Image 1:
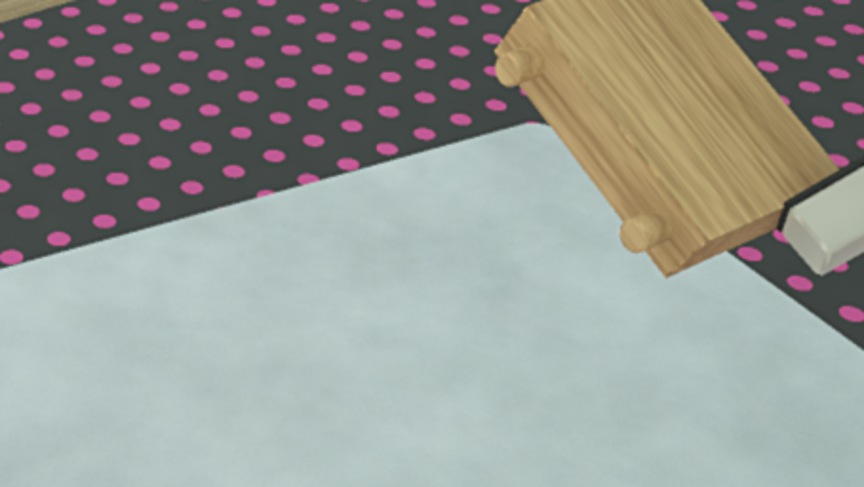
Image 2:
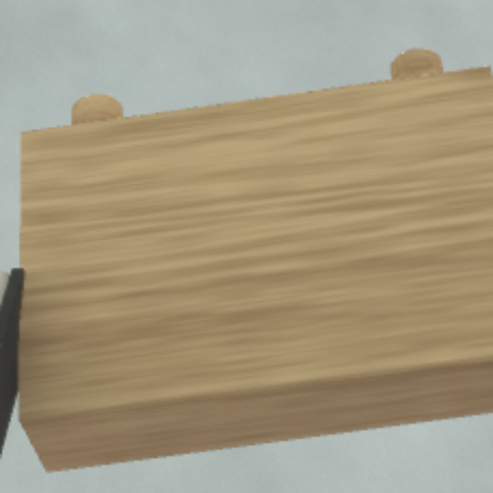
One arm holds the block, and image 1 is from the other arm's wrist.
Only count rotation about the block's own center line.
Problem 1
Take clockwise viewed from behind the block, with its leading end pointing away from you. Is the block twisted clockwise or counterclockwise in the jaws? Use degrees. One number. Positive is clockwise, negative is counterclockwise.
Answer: -7
